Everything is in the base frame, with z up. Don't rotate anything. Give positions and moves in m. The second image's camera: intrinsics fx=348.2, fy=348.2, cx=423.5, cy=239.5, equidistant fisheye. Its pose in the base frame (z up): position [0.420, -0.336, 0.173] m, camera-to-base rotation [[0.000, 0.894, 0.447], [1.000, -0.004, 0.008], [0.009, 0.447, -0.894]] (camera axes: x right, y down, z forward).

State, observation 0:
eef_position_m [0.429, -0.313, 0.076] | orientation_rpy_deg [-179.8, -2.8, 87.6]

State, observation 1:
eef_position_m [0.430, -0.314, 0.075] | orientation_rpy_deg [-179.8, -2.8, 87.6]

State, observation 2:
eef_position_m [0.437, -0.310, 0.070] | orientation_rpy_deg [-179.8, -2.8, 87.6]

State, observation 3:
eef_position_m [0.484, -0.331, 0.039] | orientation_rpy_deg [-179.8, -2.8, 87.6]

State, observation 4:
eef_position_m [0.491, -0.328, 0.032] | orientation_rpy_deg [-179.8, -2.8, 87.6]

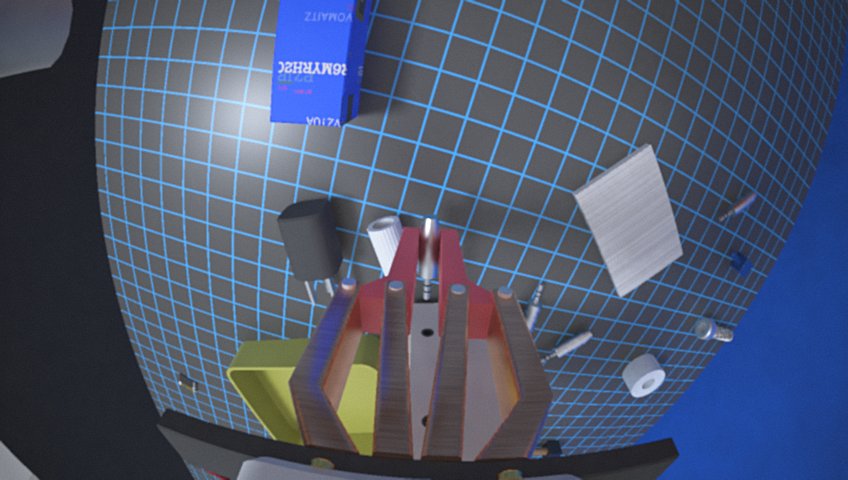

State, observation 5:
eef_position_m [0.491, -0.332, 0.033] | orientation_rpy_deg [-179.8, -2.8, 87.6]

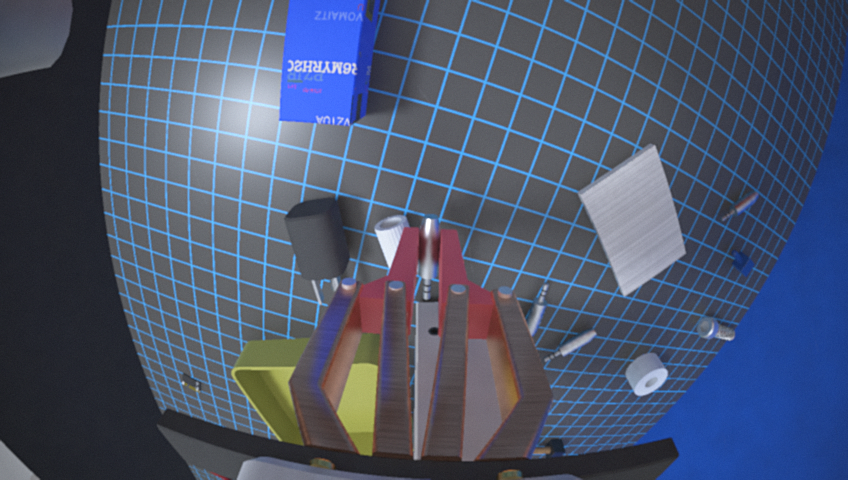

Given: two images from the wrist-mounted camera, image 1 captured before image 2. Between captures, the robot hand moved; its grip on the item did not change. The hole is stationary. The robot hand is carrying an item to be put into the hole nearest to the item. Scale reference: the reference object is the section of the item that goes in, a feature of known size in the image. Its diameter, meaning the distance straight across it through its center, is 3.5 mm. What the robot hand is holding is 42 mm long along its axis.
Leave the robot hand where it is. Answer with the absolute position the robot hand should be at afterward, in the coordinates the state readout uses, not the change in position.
[0.491, -0.332, 0.033]
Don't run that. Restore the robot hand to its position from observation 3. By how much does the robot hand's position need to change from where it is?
[-0.007, 0.001, 0.006]
